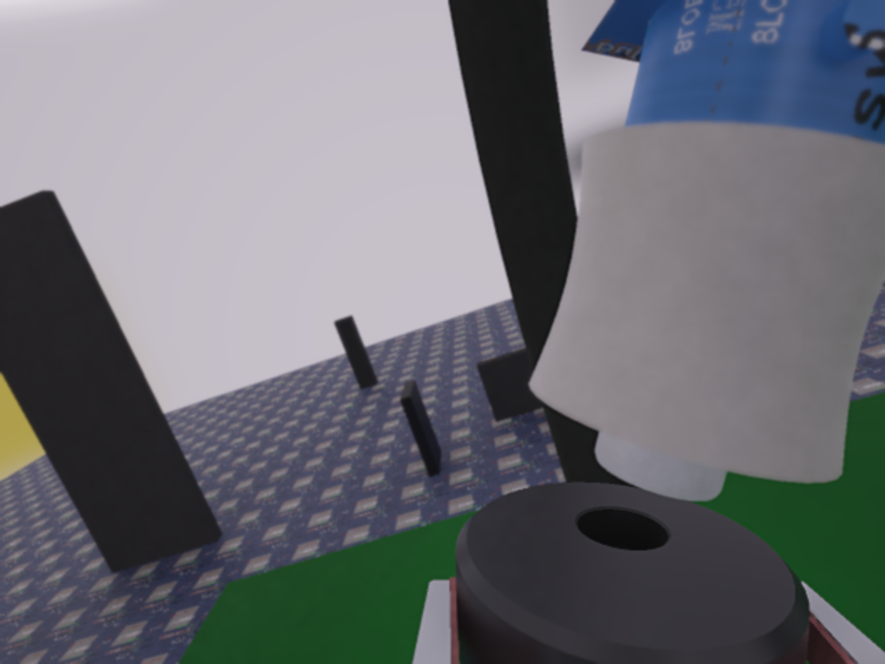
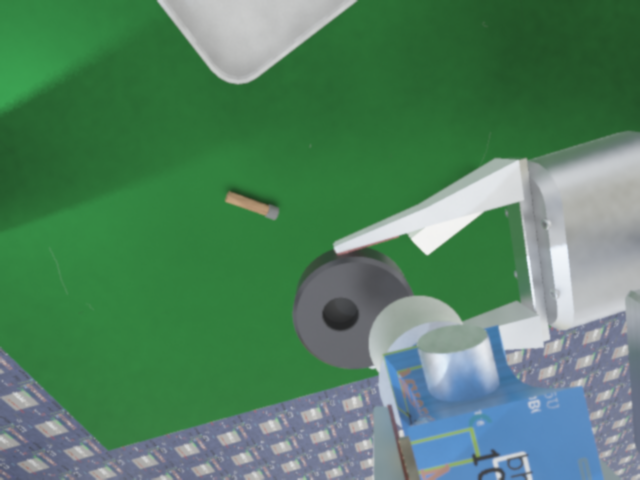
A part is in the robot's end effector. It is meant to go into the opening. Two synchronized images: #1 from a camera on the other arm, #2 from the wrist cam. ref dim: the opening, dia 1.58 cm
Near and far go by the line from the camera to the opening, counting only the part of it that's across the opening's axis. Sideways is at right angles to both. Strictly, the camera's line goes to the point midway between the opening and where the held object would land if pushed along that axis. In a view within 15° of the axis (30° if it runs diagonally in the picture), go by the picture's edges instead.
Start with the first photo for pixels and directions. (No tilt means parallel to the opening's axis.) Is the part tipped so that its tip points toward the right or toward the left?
Its tip points toward the left.
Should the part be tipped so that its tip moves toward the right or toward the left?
Its tip should move toward the right.
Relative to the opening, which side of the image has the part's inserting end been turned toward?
Left
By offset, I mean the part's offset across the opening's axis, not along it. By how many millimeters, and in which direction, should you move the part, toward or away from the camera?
27.0 mm away from the camera
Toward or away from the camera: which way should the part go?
Away from the camera
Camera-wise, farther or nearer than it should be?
Nearer
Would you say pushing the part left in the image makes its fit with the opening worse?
No
